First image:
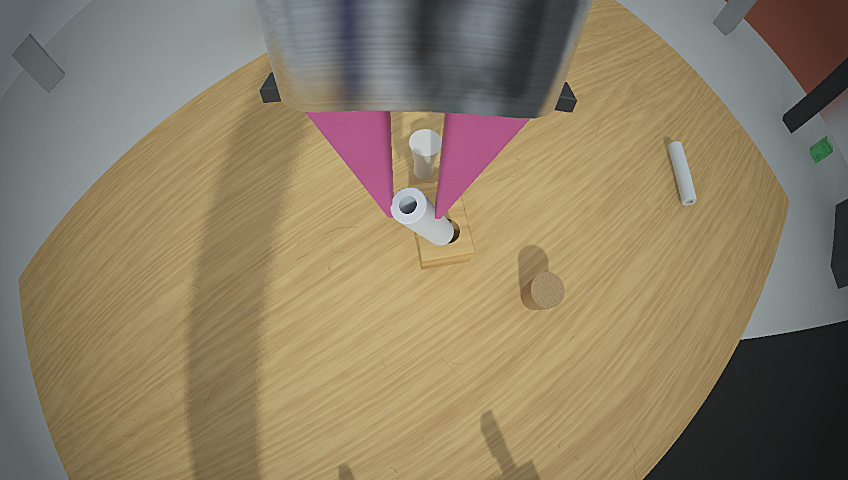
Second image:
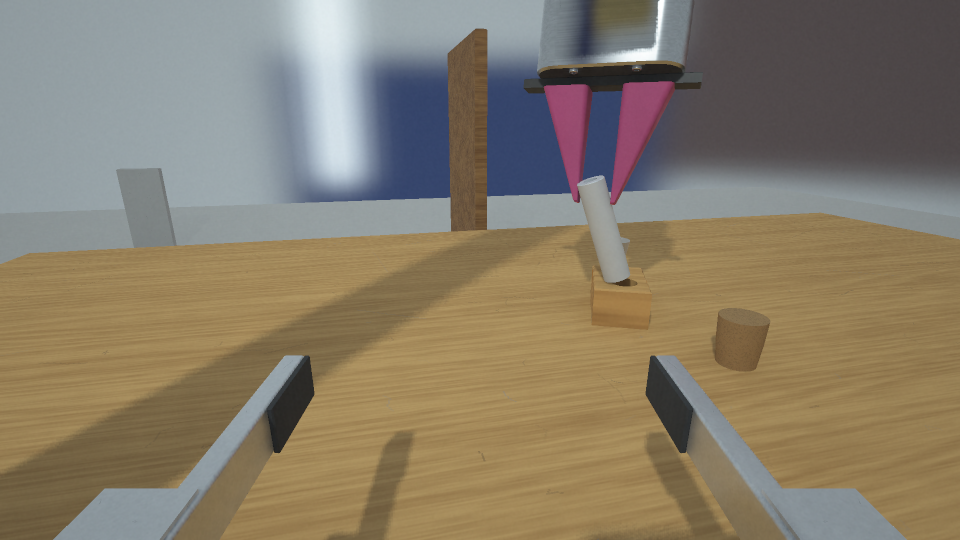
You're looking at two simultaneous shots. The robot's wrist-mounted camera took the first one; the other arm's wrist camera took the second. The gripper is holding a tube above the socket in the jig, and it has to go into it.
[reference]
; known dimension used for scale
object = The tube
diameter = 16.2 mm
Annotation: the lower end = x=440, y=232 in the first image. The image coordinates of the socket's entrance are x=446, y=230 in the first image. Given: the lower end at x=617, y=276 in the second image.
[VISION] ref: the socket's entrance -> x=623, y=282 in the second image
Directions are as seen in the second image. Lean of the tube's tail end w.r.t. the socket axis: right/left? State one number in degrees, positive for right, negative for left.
-18

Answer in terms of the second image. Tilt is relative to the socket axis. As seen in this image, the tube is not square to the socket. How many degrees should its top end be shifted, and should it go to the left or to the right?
18 degrees, to the right

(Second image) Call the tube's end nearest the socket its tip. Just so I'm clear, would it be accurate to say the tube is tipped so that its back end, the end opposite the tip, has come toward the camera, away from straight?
Yes

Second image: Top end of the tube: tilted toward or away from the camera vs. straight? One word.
toward

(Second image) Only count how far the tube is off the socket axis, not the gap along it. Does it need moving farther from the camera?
Yes.

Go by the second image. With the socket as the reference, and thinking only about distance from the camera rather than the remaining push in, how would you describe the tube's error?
Closer to the camera than the target
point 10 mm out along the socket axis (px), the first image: x=448, y=225
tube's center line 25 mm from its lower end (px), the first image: x=430, y=223
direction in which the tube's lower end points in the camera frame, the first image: [0.27, 0.16, 0.95]
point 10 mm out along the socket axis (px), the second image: x=625, y=266
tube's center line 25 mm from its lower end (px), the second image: x=606, y=239
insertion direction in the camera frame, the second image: [0.00, 0.95, 0.30]
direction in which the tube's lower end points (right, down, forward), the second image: [0.33, 0.90, 0.29]
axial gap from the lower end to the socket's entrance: 3.7 mm
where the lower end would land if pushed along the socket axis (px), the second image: x=616, y=282
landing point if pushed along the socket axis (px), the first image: x=440, y=234

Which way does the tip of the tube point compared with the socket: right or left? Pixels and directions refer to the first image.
Right

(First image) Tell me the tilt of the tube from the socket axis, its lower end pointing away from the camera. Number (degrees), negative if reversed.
13
